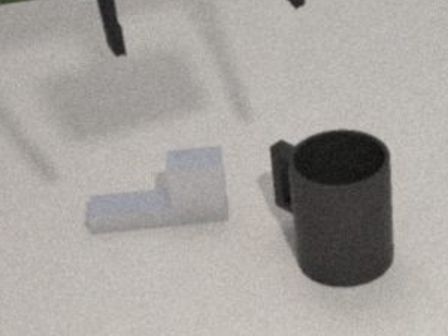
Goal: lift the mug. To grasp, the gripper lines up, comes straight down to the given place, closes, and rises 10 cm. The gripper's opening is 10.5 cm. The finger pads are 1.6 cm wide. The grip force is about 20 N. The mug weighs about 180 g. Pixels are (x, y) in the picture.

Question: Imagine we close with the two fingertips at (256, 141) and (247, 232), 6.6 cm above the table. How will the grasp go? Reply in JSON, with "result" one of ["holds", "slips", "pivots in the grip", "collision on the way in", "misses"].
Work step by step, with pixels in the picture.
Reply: Way in: clear.
Between the pads: nothing. They close 0.3 cm to the side of it.
Answer: {"result": "misses"}
